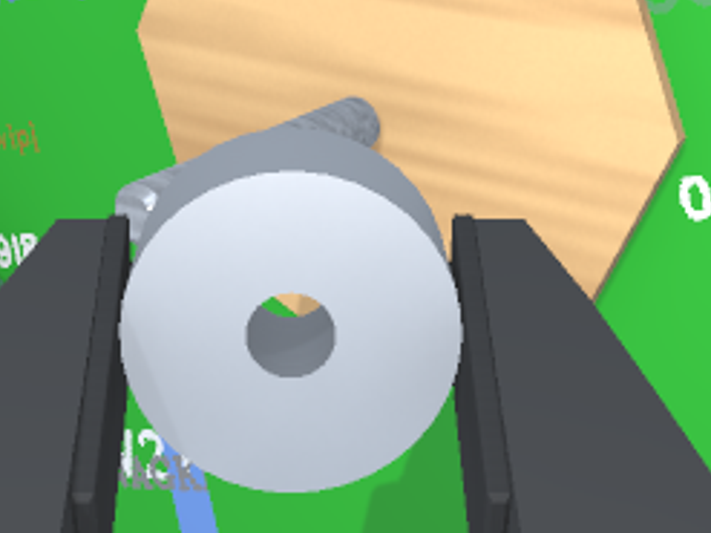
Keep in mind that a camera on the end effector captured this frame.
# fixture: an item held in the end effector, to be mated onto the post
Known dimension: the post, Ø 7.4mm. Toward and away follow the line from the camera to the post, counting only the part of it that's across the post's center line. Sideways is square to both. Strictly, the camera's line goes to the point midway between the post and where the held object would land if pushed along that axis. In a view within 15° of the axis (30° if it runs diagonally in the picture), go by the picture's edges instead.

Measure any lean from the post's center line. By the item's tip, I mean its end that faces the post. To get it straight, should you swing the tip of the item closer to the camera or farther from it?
closer
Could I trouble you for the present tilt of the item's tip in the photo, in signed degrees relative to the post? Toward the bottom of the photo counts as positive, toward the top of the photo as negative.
-16°
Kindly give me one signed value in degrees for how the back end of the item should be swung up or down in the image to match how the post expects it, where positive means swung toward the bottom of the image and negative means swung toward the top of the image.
-16°
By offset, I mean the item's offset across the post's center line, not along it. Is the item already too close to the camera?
Yes
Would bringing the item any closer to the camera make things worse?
Yes
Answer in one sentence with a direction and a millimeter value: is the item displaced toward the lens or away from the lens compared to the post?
It is displaced 25.2 mm toward the lens.
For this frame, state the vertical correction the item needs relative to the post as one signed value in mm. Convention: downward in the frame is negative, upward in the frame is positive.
+12.6 mm
